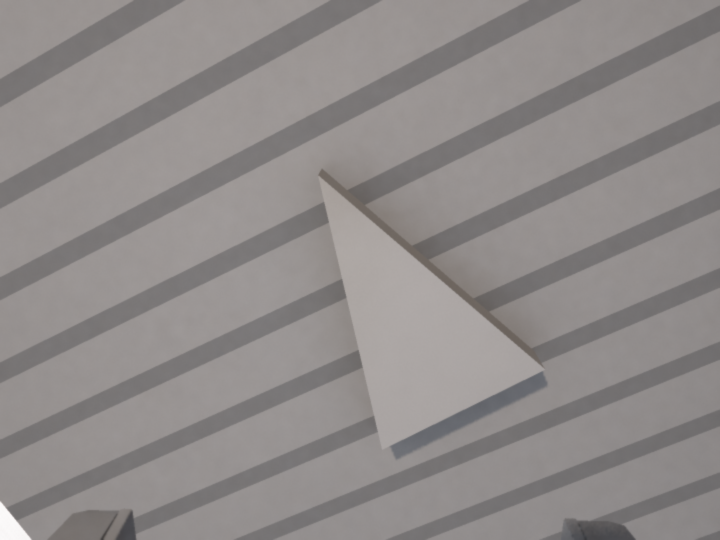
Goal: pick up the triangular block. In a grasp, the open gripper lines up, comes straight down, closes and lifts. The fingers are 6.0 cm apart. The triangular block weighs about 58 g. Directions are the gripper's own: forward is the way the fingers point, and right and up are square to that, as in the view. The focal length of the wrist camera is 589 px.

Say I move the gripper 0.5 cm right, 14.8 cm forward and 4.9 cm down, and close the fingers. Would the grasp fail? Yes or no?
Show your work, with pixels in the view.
Open fingertips: (297, 363) and (445, 366)
Their height above the table: 0.6 cm
Way in: a finger hits the triangular block at (450, 372).
Answer: Yes
